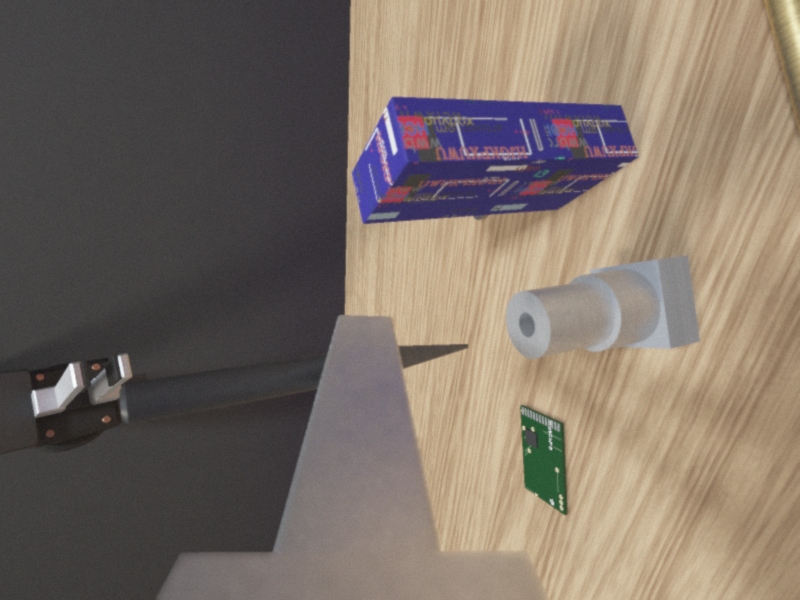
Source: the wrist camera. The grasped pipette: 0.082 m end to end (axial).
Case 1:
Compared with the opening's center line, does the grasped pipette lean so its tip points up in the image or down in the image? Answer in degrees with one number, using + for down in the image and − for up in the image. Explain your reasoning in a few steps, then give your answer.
Tip at x=467, y=346
50 mm back along its center line: x=285, y=376
If it were straight, that would be at x=282, y=382
The difference has a component of 5.1 px up in the image
At about 4.44 px/mm, that's 5.1 / 4.44 = 1.1 mm
Its back end leans asin(1.1 / 50) = 1° that way, so its tip points down in the image
=> +1
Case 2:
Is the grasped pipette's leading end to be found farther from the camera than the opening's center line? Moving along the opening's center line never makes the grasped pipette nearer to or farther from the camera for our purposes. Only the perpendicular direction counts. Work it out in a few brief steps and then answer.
Tip at x=467, y=346, opening at x=526, y=324
Gap along the axis ≈ 19.4 mm
Pushed straight in, it lands at x=525, y=334
Its miss has a component of 3.8 px farther from the camera
Scale that way ≈ 2.16 px/mm
Offset = 3.8 / 2.16 = 1.8 mm
=> yes
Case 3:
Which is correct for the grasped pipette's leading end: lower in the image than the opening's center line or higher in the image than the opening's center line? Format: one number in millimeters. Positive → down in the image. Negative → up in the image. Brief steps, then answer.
Tip at x=467, y=346, opening at x=526, y=324
Gap along the axis ≈ 19.4 mm
Pushed straight in, it lands at x=525, y=334
Its miss has a component of 9.2 px down in the image
Scale that way ≈ 3.51 px/mm
Offset = 9.2 / 3.51 = 2.6 mm
=> +2.6
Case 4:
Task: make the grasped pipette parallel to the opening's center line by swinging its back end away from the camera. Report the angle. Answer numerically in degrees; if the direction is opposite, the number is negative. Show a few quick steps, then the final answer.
Tip at x=467, y=346
50 mm back along its center line: x=285, y=376
If it were straight, that would be at x=282, y=382
The difference has a component of 3.2 px closer to the camera
At about 0.66 px/mm, that's 3.2 / 0.66 = 4.8 mm
Its back end leans asin(4.8 / 50) = 6° that way, so its tip points farther from the camera
=> +6
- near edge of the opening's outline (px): x=534, y=323
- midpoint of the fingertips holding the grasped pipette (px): x=364, y=359
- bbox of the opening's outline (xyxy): [518, 312, 535, 337]
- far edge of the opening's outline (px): x=519, y=326
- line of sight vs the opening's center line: 53 degrees
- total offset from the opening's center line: 3.2 mm
